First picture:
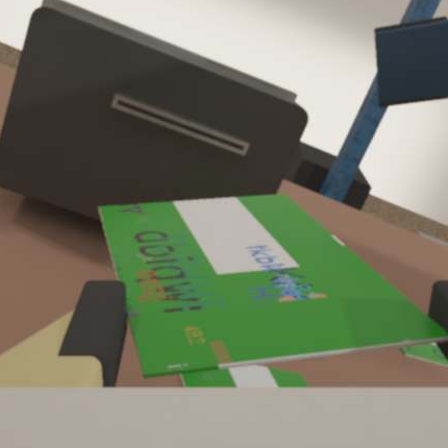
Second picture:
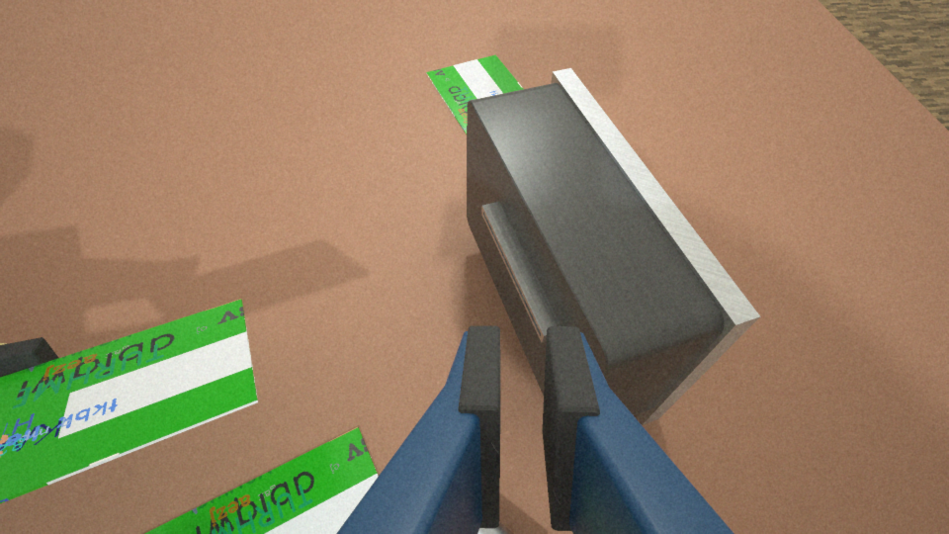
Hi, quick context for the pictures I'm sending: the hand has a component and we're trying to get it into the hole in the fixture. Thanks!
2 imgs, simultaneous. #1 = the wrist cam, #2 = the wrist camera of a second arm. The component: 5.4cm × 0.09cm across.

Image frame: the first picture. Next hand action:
Swing the component's rear end 7.8° to the left, pivoting on its leading end. Twist it 21.0° clockwise, as seen from its rear end. Shift the component 2.2 mm to the right and 2.3 mm toward the top of the picture. Then guide it straight in.
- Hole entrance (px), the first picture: (181, 125)
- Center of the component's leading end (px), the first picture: (194, 201)
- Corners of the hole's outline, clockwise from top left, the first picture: (119, 100), (243, 146), (241, 150), (117, 104)
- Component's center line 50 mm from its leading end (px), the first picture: (244, 271)
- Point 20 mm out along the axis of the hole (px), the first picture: (185, 136)
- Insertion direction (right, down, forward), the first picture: [-0.08, -0.44, 0.90]
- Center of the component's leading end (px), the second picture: (248, 343)
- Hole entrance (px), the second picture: (509, 269)
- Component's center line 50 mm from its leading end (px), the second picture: (71, 406)
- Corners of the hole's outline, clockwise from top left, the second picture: (484, 212), (540, 332), (539, 335), (483, 215)
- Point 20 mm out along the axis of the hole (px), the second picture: (455, 284)
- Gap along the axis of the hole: 90.0 mm
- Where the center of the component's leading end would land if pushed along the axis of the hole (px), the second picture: (507, 271)
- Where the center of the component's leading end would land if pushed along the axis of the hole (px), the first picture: (176, 131)
